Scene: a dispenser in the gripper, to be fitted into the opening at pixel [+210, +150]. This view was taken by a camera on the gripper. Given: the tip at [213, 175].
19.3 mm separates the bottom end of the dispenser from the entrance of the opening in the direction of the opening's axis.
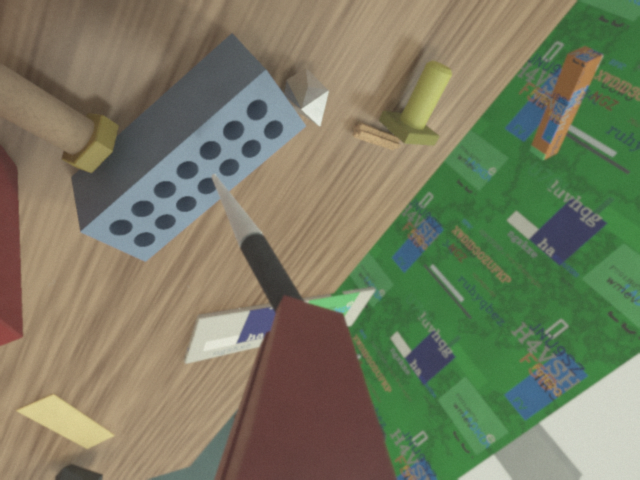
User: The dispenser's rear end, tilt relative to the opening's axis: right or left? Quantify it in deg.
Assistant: Right, 1.3°
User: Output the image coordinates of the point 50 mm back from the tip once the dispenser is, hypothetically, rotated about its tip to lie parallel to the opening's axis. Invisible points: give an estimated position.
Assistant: [265, 273]
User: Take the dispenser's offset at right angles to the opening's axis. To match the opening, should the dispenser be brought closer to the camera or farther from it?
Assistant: Farther
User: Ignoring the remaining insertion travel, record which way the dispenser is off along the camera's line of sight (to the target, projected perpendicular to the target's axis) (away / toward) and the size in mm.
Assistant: Toward, 3.6 mm
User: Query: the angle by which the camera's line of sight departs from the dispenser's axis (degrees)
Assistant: 40.6°
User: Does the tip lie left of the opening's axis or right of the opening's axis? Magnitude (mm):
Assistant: Left, 3.6 mm
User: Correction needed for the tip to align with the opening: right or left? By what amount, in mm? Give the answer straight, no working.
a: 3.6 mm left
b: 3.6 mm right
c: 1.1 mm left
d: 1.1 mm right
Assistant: b
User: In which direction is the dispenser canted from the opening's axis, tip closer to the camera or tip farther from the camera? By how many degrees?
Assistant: Closer, 1.5°
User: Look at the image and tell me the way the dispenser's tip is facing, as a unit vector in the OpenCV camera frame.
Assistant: [-0.49, -0.67, 0.55]
